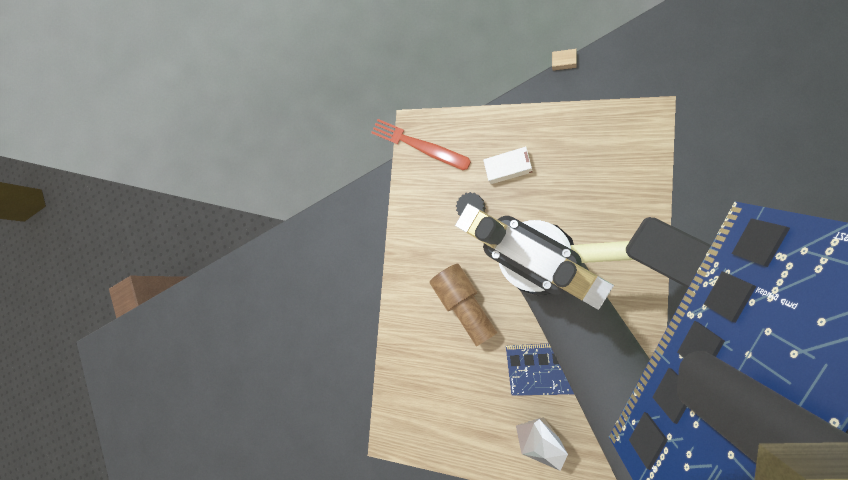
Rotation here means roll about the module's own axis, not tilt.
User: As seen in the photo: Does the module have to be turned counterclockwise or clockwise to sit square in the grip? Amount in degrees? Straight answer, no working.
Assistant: Counterclockwise, 20°
